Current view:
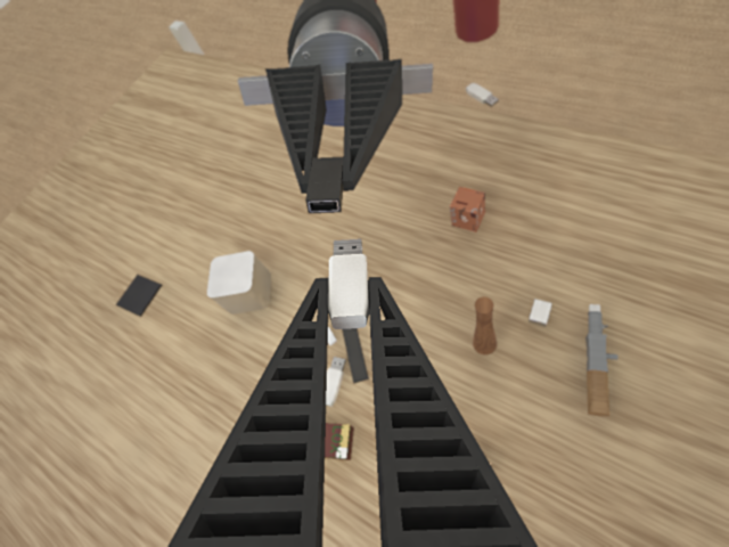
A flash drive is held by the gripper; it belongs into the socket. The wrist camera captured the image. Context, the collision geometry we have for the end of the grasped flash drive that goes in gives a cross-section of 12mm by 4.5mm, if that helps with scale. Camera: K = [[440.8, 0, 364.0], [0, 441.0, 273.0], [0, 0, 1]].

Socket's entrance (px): (323, 206)
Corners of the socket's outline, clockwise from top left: (309, 202), (336, 201), (338, 210), (310, 211)
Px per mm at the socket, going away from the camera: 1.7
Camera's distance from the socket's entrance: 20.6 cm
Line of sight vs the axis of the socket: 39°
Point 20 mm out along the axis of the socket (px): (319, 235)
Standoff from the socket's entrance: 23 mm
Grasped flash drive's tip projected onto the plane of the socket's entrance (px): (350, 209)
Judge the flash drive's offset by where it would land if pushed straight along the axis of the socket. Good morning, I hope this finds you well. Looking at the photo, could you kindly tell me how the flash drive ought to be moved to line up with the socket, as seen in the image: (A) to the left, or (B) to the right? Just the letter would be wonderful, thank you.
A
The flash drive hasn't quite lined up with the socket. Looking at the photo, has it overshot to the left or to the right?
It has overshot to the right.
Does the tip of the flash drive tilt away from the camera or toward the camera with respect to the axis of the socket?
Away
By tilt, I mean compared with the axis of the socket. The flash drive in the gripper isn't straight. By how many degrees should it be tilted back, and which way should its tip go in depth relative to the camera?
5°, tip toward the camera
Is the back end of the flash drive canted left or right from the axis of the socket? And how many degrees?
Right, 2°
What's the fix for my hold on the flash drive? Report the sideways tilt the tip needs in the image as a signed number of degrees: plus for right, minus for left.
2°
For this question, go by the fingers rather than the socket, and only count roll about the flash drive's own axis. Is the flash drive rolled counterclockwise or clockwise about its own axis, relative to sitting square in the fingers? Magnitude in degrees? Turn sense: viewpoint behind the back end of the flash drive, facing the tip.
Counterclockwise, 4°
